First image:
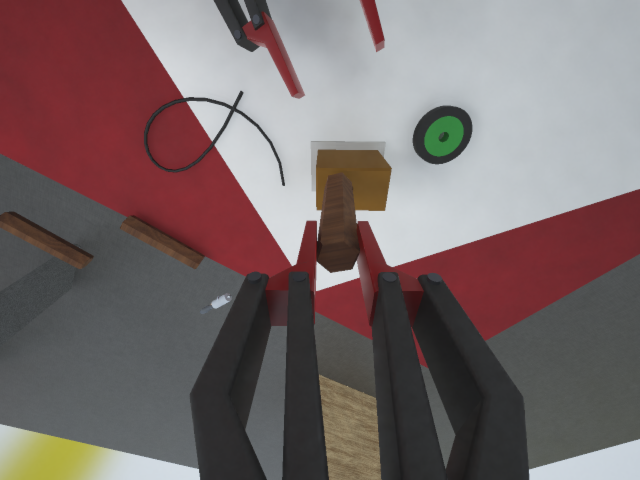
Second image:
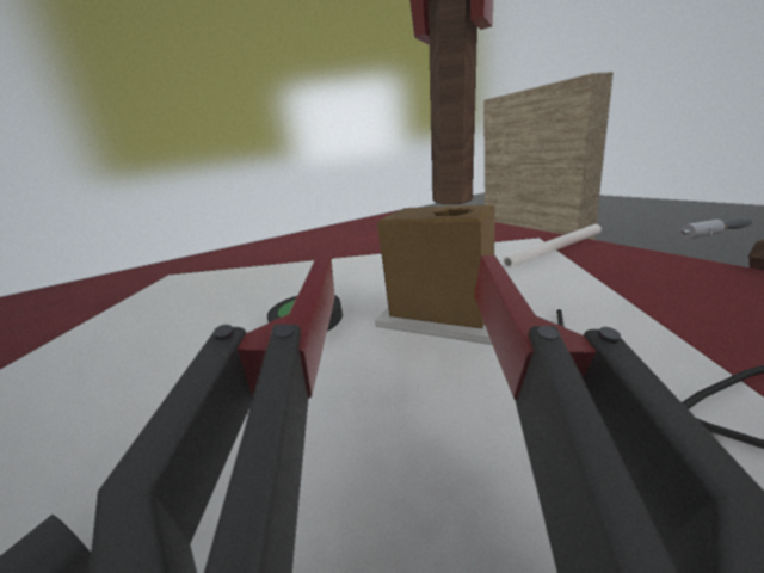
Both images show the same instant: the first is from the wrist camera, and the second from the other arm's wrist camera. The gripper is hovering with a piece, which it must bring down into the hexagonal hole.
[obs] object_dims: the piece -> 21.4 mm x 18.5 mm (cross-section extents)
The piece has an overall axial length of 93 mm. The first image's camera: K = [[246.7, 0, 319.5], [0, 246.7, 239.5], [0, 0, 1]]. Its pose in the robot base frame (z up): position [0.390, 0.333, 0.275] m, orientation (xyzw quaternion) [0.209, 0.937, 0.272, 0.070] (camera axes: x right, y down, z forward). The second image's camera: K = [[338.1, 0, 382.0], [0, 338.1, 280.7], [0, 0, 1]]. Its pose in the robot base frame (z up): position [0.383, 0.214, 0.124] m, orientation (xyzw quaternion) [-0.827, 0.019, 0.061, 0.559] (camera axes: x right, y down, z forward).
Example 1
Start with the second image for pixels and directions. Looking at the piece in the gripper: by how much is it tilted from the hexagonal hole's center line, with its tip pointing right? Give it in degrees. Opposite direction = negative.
-3
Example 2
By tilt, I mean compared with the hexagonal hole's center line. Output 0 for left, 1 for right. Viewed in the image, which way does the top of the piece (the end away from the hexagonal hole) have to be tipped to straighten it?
0
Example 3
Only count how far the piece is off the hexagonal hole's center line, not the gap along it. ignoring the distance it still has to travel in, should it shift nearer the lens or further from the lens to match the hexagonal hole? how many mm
further from the lens, 7.1 mm
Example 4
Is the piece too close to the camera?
Yes.
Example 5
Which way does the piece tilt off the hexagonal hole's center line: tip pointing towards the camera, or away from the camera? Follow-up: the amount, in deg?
0°
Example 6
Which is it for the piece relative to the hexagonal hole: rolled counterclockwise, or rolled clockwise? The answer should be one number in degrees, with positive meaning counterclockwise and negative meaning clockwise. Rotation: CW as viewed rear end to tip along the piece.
15
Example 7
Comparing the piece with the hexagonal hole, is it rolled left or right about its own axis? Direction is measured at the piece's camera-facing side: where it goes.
Right
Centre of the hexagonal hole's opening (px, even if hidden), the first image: (339, 190)
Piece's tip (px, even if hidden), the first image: (338, 184)
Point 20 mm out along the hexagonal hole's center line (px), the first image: (341, 200)
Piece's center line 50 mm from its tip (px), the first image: (337, 214)
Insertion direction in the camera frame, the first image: [0.02, -0.54, 0.84]
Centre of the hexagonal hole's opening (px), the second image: (452, 211)
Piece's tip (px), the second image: (452, 201)
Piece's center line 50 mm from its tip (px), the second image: (452, 95)
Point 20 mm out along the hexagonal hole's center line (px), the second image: (451, 174)
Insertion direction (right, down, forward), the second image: [0.12, 0.92, 0.37]
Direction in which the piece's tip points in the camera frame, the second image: [0.08, 0.92, 0.38]
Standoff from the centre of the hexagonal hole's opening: 6.8 mm
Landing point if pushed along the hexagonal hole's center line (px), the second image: (452, 214)
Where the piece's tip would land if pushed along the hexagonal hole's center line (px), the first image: (337, 181)
